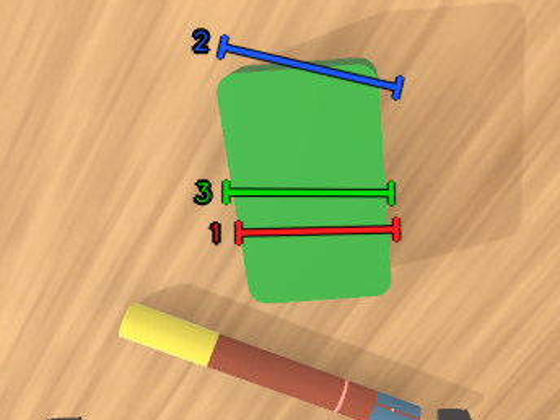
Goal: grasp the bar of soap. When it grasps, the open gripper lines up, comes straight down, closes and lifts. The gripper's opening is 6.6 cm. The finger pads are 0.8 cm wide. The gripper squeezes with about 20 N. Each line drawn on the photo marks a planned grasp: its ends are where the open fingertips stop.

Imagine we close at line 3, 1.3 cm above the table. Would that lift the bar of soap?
Yes
